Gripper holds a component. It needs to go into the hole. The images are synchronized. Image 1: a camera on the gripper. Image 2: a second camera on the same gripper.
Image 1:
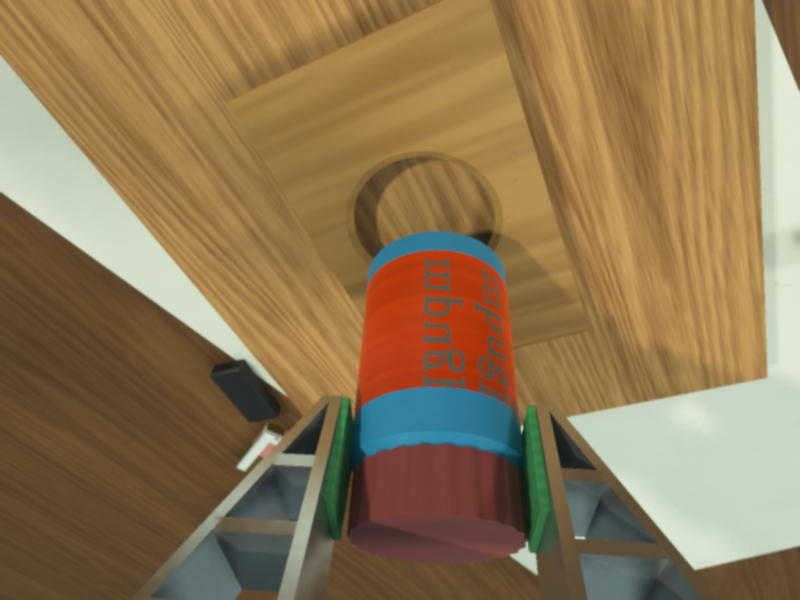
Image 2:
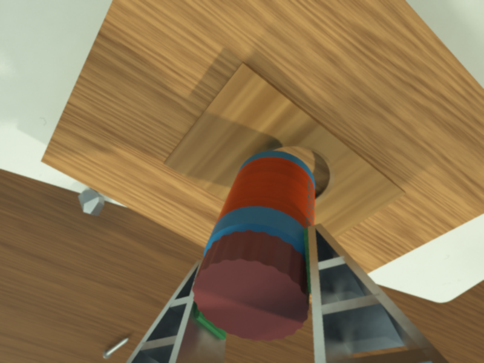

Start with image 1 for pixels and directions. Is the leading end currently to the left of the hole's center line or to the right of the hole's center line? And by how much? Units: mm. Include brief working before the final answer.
Leading end at (436, 274), hole at (423, 224)
Gap along the axis ≈ 10.3 mm
Pushed straight in, it lands at (436, 252)
Its miss has a component of 15.2 px right
Scale that way ≈ 3.66 px/mm
Offset = 15.2 / 3.66 = 4.2 mm
Answer: 4.2 mm right
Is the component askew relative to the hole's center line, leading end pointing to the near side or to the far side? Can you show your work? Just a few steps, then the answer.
Leading end at (436, 274)
50 mm back along its center line: (436, 456)
If it were straight, that would be at (429, 430)
The difference has a component of 29.3 px to the far side
At about 2.98 px/mm, that's 29.3 / 2.98 = 9.8 mm
Its back end leans asin(9.8 / 50) = 11° that way, so its leading end points to the near side
Answer: Near side
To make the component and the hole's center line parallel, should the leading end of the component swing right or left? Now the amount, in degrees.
2° right
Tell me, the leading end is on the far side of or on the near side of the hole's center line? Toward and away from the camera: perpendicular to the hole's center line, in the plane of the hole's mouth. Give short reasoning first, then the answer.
Image 1: leading end at (436, 274), hole at (423, 224)
Image 2: leading end at (275, 183), hole at (290, 180)
Let g be the gap along the axis, d the offset away from image 1's camera, and s the offset to the right in image 1
s ≈ 4.1 mm
In image 1 it looks 12.7 mm out along the axis: 0.53 g + 0.85 d - 0.02 s = 12.7
In image 2 it looks 1.4 mm out along the axis: 0.64 g - 0.72 d + 0.26 s = 1.4
Solving: g = 10.2 mm, d = 8.6 mm
Answer: Far side
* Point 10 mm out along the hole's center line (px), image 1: (421, 245)
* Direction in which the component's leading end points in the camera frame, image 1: [0.04, -0.78, 0.62]
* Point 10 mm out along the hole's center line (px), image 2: (291, 193)
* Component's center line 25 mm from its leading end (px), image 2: (268, 216)
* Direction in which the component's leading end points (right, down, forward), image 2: [0.20, -0.50, 0.84]
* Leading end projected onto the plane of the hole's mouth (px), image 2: (275, 170)
